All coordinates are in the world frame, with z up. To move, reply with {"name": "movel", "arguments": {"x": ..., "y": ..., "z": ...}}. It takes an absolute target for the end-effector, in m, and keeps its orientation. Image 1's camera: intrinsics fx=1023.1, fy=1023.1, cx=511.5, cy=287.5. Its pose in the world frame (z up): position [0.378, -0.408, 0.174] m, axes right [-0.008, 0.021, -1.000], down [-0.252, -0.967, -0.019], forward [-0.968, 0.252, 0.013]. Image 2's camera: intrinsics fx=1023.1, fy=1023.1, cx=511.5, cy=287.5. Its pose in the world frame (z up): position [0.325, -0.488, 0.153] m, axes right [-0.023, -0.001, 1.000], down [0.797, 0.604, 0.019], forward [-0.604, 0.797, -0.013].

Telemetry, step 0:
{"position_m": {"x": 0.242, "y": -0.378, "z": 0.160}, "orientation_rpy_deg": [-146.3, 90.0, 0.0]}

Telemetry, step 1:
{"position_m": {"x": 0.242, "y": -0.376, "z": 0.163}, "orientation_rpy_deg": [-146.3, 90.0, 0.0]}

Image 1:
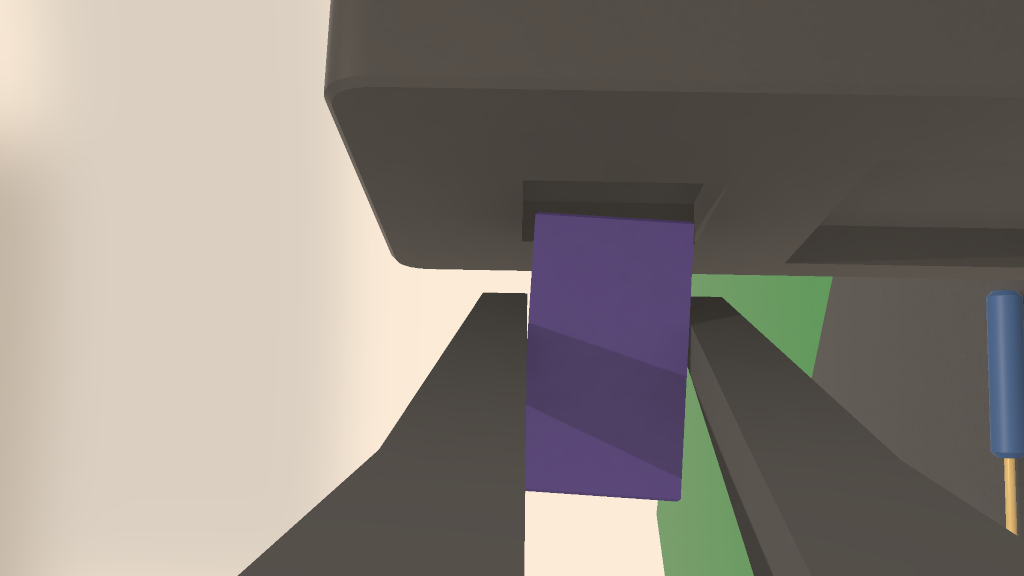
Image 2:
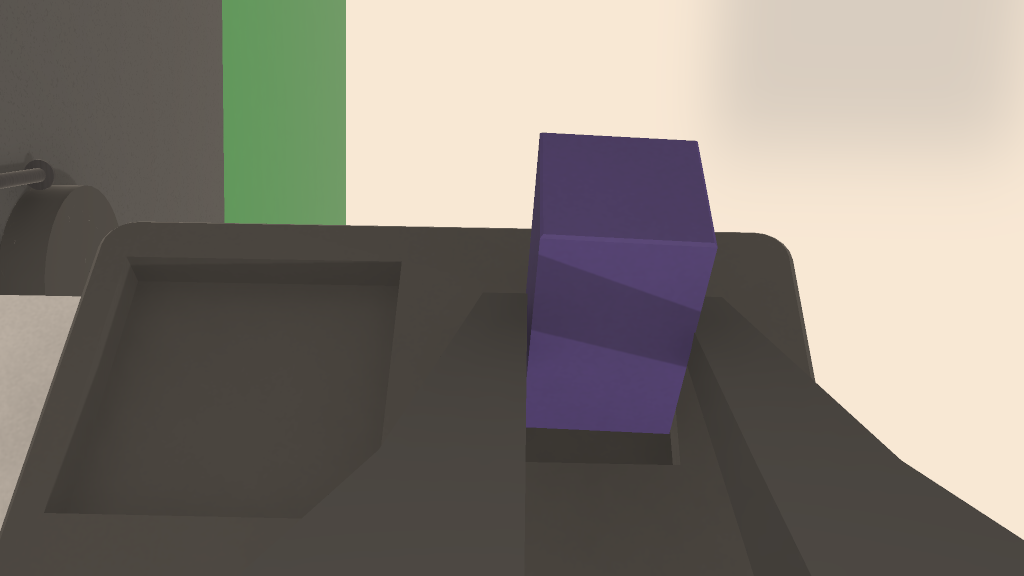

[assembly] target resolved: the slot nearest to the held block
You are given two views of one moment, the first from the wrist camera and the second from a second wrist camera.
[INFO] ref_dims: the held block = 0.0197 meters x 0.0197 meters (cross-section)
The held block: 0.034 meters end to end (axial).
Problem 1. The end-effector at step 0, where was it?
{"x": 0.242, "y": -0.378, "z": 0.160}
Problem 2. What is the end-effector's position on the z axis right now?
0.163
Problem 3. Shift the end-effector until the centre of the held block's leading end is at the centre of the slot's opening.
{"name": "movel", "arguments": {"x": 0.242, "y": -0.374, "z": 0.162}}
